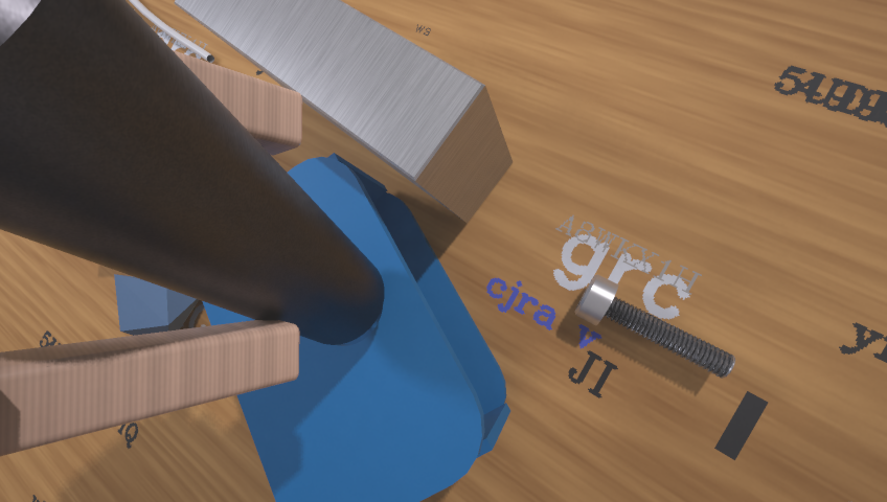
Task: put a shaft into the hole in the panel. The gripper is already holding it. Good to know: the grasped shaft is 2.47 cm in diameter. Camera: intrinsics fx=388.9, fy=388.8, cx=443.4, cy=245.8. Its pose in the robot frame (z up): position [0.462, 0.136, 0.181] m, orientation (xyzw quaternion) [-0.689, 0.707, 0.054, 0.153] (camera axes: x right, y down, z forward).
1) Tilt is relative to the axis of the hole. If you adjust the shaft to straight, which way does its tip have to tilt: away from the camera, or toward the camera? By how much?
Toward the camera, 8 degrees
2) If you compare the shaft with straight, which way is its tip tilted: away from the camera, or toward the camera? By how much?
Away from the camera, 8 degrees
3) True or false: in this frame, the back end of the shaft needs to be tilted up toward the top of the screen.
False
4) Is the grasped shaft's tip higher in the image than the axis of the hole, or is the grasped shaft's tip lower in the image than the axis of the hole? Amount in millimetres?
higher, 0.6 mm
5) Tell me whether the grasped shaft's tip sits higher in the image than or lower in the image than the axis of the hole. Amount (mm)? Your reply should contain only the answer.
higher, 0.6 mm
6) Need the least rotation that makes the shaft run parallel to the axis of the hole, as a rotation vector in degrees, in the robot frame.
[-8, -15, 0]
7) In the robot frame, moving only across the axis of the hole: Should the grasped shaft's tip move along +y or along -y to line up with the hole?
+y
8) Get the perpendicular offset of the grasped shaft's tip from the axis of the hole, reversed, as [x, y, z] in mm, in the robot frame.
[-0.5, 4.0, 0.0]
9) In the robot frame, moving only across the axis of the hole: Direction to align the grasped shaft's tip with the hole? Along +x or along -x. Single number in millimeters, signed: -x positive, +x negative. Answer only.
+0.5
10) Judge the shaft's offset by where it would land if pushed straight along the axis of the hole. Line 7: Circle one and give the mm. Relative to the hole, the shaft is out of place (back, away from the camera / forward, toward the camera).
Forward, toward the camera, 4.0 mm
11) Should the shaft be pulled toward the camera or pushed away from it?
pushed
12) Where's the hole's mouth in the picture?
[343, 301]
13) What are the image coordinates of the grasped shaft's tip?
[342, 299]
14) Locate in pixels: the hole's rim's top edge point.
[345, 258]
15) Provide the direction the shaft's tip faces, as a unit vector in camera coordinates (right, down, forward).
[0.16, 0.38, 0.91]
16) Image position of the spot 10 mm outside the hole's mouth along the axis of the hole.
[323, 301]
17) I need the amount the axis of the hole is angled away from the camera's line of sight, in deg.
31°
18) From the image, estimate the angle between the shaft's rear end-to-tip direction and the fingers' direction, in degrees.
37°
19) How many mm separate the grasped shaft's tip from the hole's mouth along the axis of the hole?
7.3 mm
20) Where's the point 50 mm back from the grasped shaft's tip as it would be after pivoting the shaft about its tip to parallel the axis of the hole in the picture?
[159, 297]
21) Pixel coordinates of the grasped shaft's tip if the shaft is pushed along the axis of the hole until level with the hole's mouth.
[356, 299]
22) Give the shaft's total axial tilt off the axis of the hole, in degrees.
16°
